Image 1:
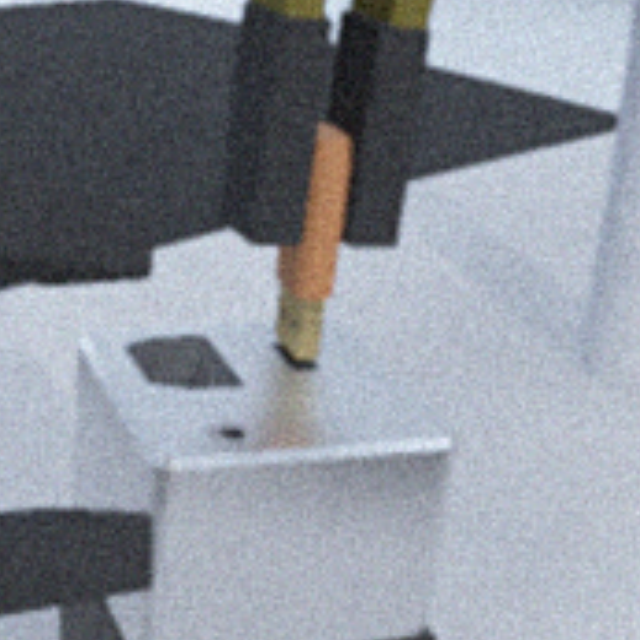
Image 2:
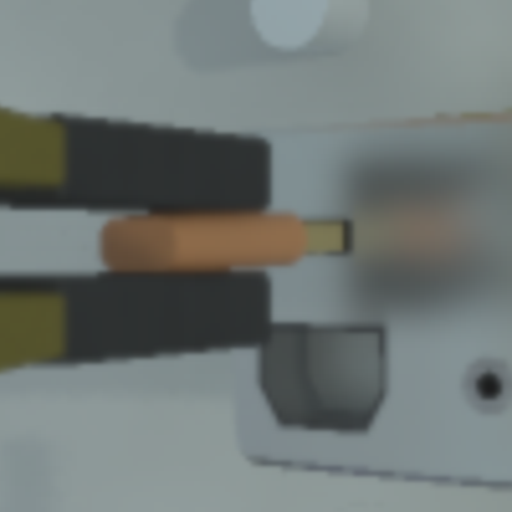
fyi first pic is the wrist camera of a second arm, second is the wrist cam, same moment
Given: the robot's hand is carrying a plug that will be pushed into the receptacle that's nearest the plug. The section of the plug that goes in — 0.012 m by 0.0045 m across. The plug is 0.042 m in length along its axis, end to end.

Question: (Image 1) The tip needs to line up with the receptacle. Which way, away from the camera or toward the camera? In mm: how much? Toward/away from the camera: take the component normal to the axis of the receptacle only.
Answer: 0 mm
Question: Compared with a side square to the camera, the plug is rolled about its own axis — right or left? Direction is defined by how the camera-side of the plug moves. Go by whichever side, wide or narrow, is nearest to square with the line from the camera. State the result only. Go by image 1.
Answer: right
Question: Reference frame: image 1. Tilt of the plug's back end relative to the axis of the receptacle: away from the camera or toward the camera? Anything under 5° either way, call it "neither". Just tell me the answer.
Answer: neither
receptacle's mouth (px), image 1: (295,356)
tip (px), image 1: (295,347)
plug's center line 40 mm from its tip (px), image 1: (321,139)
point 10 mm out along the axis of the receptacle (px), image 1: (300,306)
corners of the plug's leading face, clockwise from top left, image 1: (273,335), (295,334), (319,359), (296,360)
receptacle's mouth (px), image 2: (317,236)
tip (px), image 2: (310,236)
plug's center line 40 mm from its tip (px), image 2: (144,244)
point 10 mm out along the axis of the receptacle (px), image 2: (281,238)
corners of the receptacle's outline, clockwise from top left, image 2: (284,221), (350,220), (351,252), (285,252)
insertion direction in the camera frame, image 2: [0.52, -0.03, 0.85]
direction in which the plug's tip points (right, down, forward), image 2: [0.52, -0.03, 0.85]
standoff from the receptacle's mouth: 2 mm
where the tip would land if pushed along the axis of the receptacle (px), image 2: (316,236)
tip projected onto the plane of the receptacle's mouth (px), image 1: (294,355)
